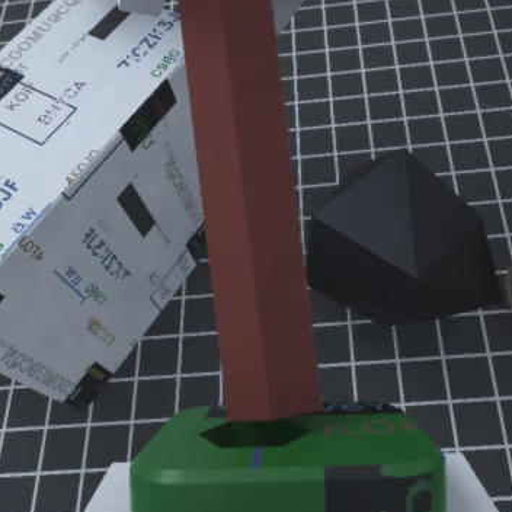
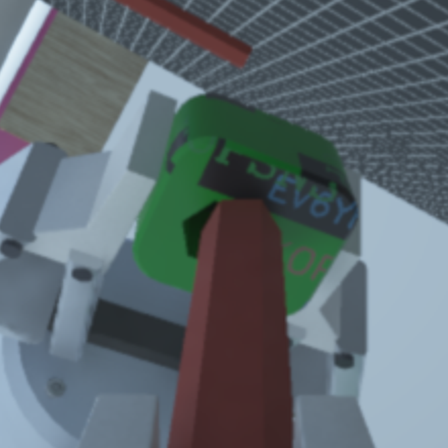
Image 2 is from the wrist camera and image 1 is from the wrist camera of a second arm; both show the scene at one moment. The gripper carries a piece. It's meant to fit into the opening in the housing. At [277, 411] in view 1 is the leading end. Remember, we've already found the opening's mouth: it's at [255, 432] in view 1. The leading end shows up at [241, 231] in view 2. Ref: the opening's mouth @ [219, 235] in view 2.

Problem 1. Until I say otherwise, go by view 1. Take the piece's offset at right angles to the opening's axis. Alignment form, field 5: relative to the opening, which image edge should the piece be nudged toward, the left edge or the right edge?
Left edge

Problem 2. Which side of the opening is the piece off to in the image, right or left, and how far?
Right, 3 mm

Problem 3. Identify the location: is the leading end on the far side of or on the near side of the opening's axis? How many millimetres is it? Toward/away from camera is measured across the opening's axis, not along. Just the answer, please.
3 mm to the far side

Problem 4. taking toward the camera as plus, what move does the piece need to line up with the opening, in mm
+3 mm

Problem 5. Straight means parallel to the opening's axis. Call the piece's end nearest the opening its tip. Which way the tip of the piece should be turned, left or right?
It should be turned to the left.

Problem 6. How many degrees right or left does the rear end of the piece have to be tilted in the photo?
6° right.

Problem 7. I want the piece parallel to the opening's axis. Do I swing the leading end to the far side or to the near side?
far side

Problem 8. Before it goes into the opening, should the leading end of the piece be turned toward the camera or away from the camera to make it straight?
away
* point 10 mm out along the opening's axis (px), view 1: [253, 354]
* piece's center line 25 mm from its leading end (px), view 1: [254, 226]
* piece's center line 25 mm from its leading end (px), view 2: [238, 305]
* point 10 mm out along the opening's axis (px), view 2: [220, 267]
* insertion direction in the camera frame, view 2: [-0.03, -0.46, 0.89]
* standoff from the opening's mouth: 2 mm
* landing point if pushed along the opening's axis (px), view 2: [241, 225]
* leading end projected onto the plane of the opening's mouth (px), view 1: [277, 424]
